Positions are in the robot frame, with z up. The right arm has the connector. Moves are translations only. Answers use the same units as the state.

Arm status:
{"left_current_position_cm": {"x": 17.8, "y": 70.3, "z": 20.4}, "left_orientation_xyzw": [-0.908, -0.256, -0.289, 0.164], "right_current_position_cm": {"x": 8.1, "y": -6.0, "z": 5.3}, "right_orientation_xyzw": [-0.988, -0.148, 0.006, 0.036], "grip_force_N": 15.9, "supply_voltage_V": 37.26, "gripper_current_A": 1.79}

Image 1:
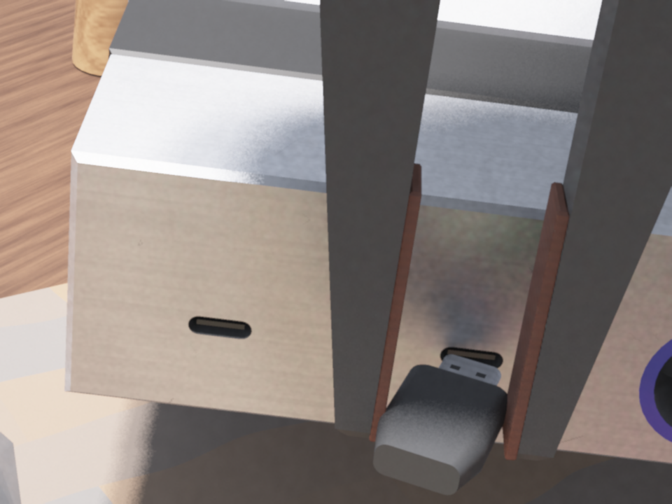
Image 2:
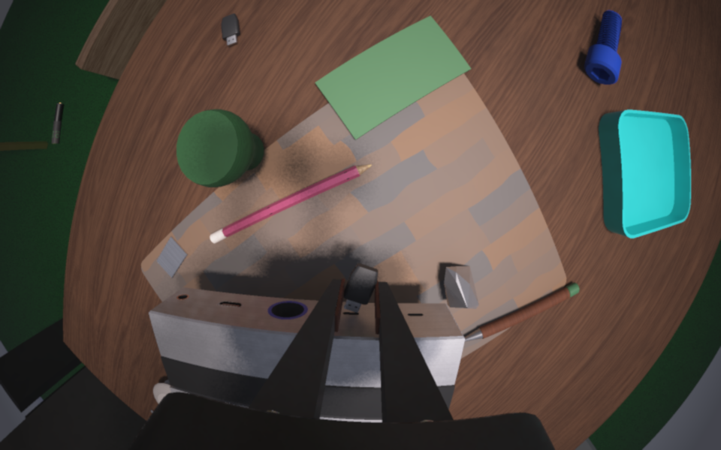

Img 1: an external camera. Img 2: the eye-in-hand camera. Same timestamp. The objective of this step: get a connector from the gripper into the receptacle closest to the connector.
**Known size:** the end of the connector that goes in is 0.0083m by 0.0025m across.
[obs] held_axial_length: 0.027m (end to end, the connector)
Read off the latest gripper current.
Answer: 1.79 A
